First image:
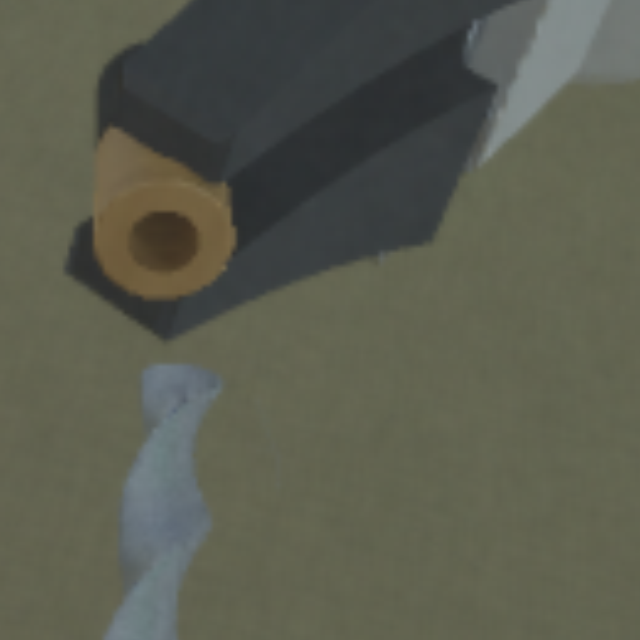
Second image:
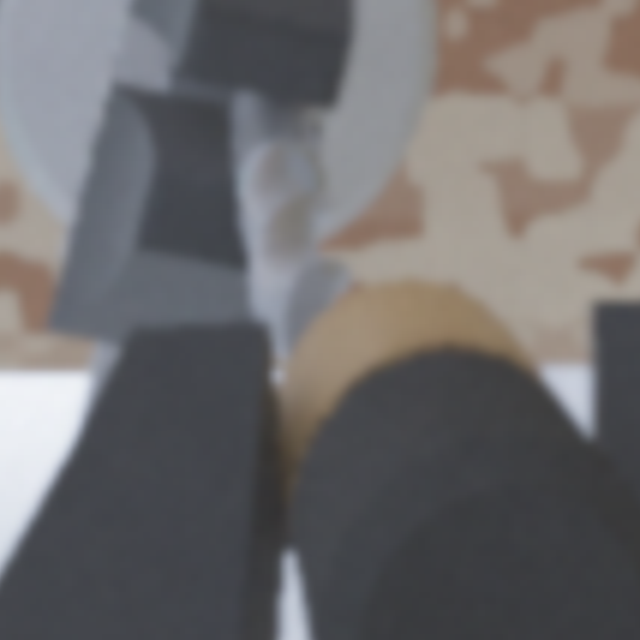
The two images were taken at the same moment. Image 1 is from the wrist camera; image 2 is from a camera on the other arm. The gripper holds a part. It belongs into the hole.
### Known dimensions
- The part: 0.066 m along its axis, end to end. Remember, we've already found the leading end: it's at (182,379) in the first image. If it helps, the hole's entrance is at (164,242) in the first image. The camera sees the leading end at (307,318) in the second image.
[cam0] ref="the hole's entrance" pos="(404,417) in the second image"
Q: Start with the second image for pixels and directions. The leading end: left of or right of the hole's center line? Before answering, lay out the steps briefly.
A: Leading end at (307,318), hole at (404,417)
Gap along the axis ≈ 29.5 mm
Pushed straight in, it lands at (340,423)
Its miss has a component of 64.7 px left
Scale that way ≈ 17.34 px/mm
Offset = 64.7 / 17.34 = 3.7 mm
Answer: left

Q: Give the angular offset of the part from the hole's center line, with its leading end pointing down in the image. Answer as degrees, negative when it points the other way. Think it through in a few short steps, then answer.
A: Leading end at (307,318)
50 mm back along its center line: (276,149)
If it were straight, that would be at (274,211)
The difference has a component of 62.8 px up in the image
At about 10.95 px/mm, that's 62.8 / 10.95 = 5.7 mm
Its tail end leans asin(5.7 / 50) = 7° that way, so its leading end points down in the image
Answer: 7
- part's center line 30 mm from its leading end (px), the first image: (153,613)
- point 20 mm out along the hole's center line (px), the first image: (169,351)
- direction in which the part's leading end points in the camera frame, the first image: [0.05, -0.38, 0.93]
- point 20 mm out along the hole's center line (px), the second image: (372,342)
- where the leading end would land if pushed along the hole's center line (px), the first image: (172,213)

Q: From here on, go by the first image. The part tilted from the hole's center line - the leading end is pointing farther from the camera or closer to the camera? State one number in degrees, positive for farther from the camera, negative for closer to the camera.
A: 2
